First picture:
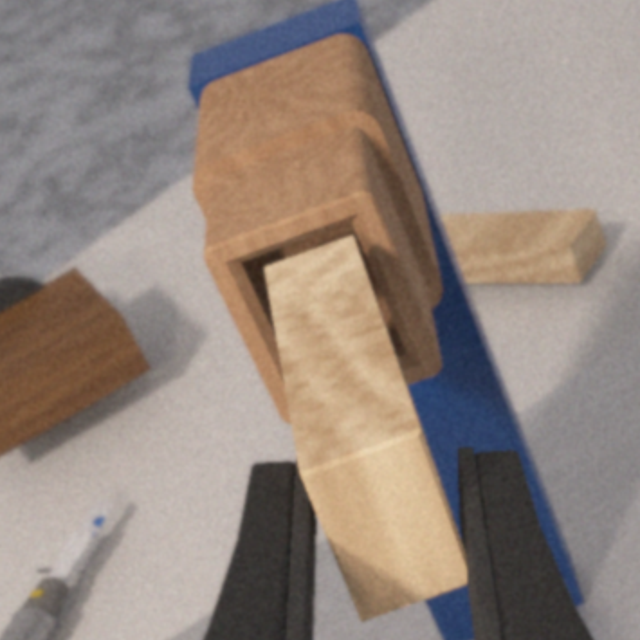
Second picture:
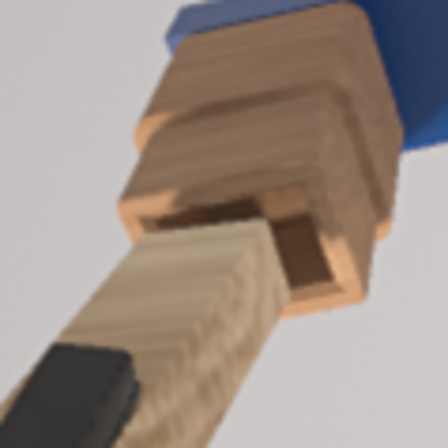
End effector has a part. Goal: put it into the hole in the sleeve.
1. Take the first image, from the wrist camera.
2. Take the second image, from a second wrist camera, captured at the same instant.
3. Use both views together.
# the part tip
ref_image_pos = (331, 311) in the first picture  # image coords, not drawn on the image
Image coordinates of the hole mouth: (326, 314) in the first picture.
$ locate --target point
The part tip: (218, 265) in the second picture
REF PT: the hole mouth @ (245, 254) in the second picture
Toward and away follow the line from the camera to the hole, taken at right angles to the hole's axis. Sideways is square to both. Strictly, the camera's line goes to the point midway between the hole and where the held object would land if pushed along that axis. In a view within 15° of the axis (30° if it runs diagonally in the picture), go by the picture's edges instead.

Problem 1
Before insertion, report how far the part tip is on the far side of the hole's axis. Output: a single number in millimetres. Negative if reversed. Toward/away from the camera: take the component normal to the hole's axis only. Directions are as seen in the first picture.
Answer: -3
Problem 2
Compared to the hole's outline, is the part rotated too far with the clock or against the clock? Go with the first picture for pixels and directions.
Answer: with
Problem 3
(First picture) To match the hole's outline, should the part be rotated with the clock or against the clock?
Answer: against
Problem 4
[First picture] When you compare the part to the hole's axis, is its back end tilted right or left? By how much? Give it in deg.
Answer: 4 deg right
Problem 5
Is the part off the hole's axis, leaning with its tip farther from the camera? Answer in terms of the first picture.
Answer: Yes
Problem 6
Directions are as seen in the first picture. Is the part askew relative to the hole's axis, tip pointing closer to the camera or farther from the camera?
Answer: Farther
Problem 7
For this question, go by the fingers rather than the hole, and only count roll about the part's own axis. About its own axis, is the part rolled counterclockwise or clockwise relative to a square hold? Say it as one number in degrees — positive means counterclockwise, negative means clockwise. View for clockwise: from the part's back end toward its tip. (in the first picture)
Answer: +16
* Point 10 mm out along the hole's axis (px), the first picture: (329, 356)
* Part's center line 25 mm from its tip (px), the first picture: (355, 399)
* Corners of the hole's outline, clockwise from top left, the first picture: (240, 267), (352, 226), (408, 359), (301, 397)
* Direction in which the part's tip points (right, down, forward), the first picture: [-0.14, -0.41, 0.90]
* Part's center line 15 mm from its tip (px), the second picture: (179, 322)
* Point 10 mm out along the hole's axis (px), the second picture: (232, 296)
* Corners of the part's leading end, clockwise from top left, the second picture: (144, 233), (266, 217), (291, 296), (173, 310)
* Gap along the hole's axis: 4 mm
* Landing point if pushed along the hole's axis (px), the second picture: (224, 249)
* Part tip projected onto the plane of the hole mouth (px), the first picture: (330, 295)
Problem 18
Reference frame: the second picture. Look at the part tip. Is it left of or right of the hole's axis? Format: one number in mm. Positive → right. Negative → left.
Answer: -3
